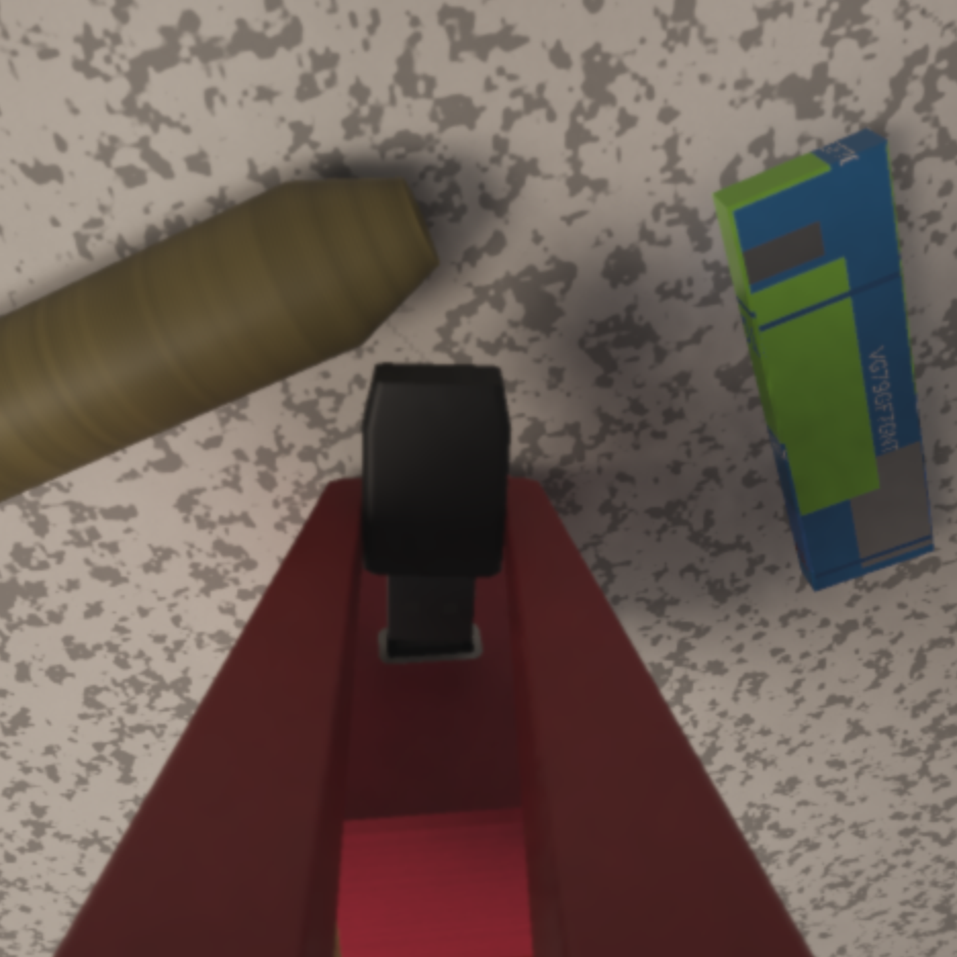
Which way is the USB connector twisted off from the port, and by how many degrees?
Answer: Clockwise, 5°
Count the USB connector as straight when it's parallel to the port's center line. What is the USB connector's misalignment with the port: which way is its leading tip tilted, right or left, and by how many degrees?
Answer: Left, 2 degrees
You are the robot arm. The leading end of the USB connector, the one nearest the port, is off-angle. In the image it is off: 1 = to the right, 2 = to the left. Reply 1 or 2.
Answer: 2
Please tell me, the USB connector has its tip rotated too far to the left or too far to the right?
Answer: Too far to the left.
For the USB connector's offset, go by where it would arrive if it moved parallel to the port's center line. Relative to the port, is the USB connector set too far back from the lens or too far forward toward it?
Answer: Too far forward toward the lens, 0.9 mm.
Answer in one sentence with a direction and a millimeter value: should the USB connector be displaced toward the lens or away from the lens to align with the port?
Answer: It should be displaced 0.9 mm away from the lens.
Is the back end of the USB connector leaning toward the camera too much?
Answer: No
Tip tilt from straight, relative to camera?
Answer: 9° toward the camera.
